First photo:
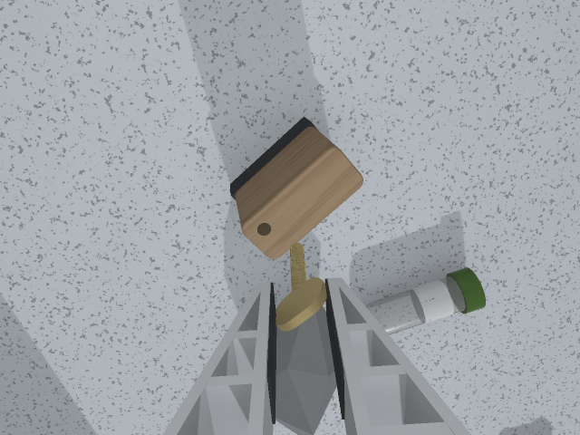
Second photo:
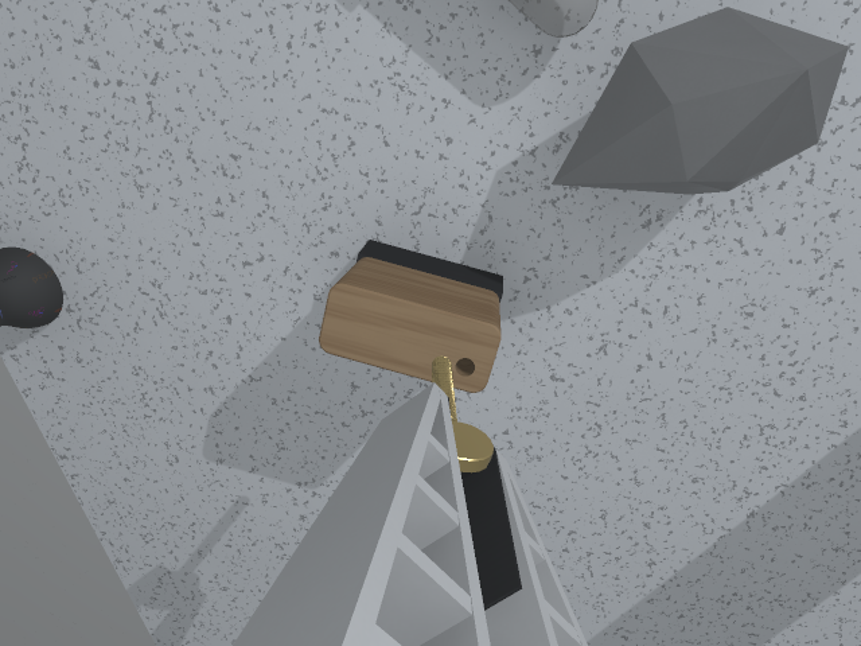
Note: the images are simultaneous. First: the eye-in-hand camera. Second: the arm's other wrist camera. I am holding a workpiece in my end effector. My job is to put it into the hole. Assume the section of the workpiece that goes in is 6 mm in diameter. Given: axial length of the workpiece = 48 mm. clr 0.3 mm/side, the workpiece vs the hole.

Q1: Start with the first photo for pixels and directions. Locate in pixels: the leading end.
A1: (296, 248)

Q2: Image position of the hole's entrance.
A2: (264, 229)

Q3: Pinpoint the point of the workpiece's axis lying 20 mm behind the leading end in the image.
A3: (298, 273)

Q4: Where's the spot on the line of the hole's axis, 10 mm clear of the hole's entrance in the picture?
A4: (267, 238)

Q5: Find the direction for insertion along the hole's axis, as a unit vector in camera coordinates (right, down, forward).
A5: [-0.18, -0.38, 0.91]

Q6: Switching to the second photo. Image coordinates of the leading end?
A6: (441, 364)

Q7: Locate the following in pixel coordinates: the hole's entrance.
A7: (465, 367)

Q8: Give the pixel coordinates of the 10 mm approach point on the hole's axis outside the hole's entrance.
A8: (464, 378)

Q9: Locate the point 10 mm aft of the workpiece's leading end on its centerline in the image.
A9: (442, 380)

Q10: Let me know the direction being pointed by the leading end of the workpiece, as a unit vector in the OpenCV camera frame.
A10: [-0.02, -0.41, 0.91]

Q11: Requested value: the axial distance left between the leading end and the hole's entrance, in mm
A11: 21.8

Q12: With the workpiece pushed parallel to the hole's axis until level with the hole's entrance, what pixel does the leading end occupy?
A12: (446, 340)

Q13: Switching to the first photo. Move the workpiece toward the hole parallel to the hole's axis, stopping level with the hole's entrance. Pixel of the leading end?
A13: (287, 227)

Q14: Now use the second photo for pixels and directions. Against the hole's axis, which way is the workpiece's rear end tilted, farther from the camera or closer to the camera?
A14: Farther

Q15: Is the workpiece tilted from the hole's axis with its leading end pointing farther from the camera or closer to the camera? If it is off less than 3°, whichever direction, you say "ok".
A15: Closer

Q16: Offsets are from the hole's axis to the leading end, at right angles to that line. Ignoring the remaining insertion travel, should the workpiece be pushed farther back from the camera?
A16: Yes.

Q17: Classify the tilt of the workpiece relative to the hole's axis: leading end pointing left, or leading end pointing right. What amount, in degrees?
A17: 7° left

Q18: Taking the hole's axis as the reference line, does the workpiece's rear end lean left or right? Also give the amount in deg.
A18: 7° right

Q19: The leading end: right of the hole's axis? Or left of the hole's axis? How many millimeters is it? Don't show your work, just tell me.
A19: 7.5 mm left

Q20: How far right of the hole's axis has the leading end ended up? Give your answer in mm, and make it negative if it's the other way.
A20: -7.5
